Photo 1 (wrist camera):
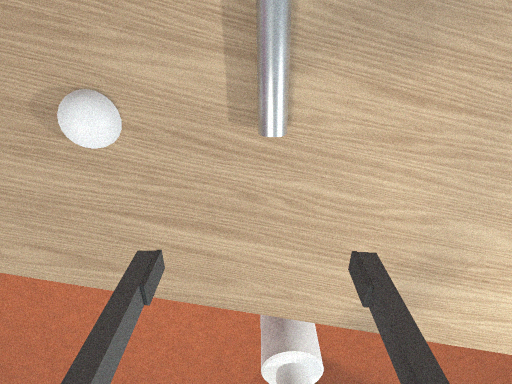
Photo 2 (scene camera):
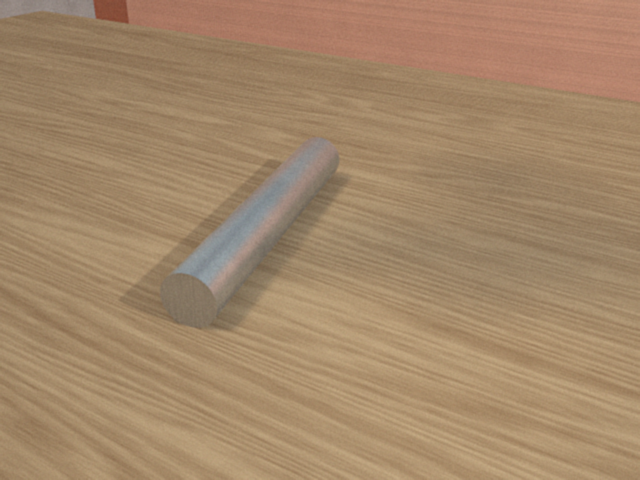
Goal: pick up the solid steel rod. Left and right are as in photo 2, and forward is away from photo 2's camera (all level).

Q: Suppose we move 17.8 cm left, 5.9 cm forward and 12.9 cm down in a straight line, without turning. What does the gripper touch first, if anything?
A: Nothing
